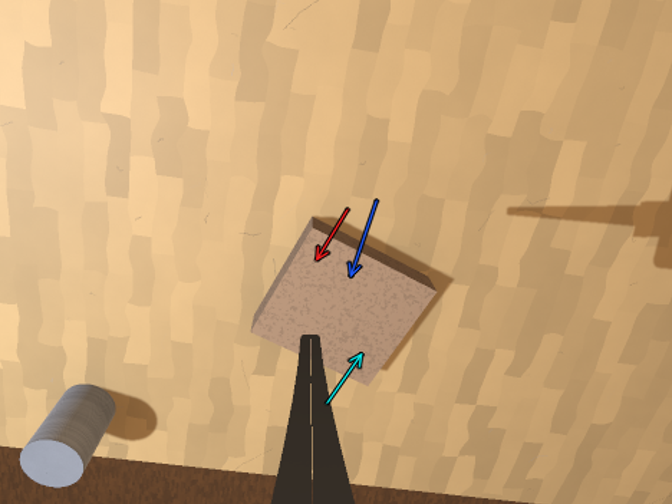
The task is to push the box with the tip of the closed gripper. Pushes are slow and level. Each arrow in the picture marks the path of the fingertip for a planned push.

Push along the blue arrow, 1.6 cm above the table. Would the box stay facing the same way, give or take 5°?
Yes
